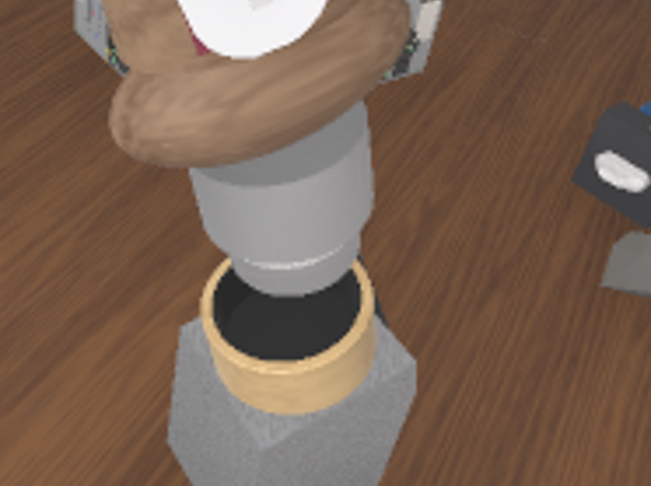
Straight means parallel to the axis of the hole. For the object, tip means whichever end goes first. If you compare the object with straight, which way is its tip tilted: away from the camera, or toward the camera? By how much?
Toward the camera, 5 degrees

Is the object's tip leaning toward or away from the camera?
It's leaning toward the camera.

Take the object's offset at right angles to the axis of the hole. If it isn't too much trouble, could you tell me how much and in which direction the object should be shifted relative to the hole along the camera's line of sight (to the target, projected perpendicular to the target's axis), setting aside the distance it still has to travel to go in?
5.2 mm toward the camera

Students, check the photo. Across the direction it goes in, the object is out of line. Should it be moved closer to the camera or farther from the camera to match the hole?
Closer

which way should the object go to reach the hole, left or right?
left

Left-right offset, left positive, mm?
-3.7 mm
